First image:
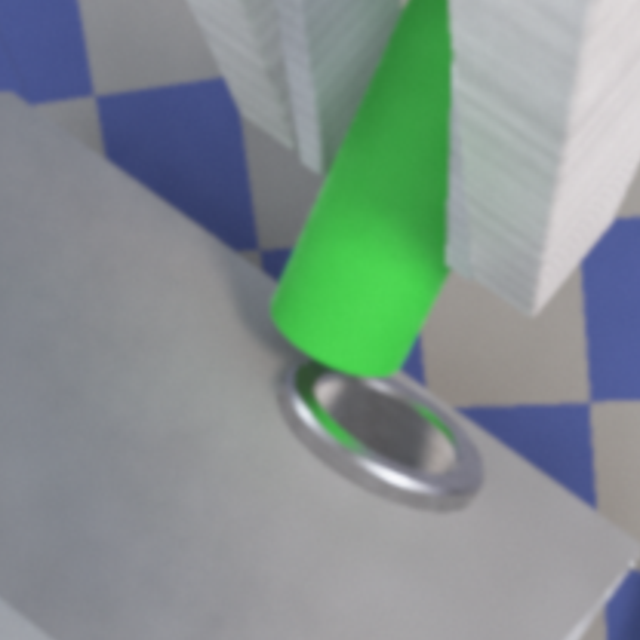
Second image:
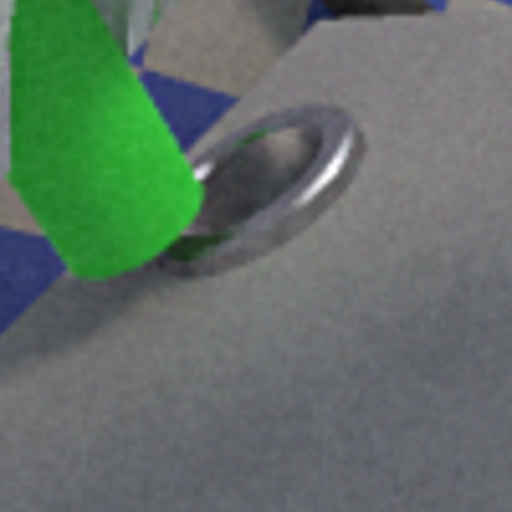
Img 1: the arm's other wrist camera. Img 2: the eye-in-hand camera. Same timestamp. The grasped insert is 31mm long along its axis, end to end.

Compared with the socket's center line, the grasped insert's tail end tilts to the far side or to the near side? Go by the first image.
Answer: near side
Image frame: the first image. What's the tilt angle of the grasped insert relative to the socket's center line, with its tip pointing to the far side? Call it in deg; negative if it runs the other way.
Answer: 4
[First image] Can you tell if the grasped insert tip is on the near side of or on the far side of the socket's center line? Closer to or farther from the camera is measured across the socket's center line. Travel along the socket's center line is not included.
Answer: far side
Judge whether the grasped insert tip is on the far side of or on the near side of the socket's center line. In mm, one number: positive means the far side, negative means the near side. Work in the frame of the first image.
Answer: 5
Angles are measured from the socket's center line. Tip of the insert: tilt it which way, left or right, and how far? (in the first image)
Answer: 2° to the left
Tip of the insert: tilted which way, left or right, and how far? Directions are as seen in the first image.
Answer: 2° to the right
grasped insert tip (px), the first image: (336, 333)
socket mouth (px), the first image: (390, 421)
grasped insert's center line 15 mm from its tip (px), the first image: (419, 164)
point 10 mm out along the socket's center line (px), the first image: (452, 313)
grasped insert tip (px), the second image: (133, 225)
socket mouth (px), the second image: (243, 177)
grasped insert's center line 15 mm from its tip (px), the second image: (25, 57)
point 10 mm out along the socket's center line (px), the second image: (174, 65)
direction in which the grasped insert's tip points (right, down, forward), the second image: [0.53, 0.64, 0.56]
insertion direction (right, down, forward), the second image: [0.56, 0.66, 0.50]
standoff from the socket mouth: 2 mm
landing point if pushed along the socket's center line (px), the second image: (148, 248)
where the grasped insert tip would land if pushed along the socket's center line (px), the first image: (324, 356)
